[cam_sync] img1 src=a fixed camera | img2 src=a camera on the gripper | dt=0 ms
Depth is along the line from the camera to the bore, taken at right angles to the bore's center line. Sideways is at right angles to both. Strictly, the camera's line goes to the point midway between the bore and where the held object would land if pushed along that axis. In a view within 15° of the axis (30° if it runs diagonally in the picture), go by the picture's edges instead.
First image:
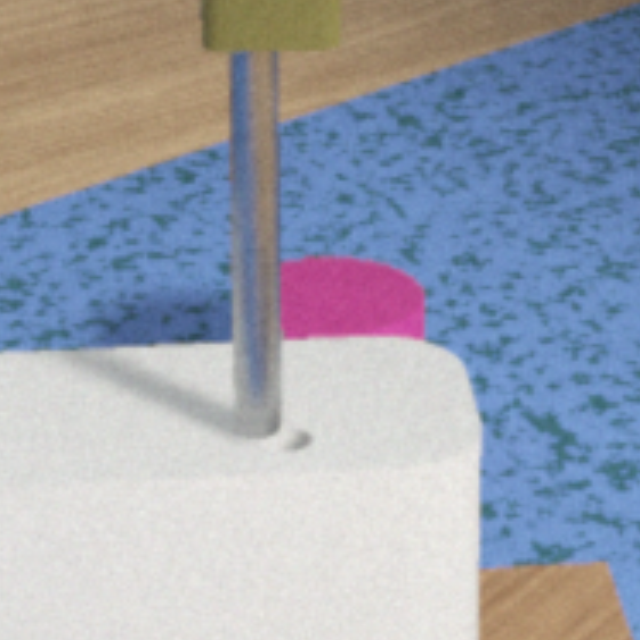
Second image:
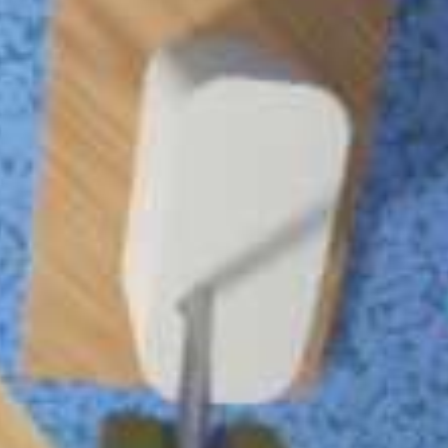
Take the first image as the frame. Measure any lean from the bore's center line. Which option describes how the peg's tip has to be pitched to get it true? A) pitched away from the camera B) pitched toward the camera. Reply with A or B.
B
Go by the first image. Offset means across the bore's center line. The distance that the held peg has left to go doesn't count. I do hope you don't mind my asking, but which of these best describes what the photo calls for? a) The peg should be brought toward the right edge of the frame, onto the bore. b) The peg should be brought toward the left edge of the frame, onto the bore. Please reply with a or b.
a
